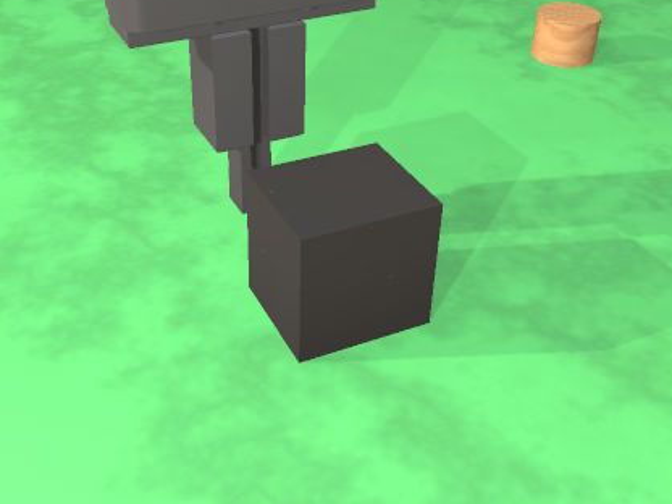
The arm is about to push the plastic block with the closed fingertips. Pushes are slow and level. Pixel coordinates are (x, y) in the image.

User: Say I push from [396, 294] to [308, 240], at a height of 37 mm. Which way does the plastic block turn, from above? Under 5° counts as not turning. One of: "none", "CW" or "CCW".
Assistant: CW

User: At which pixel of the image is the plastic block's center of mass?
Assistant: [339, 248]

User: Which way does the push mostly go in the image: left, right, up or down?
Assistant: left
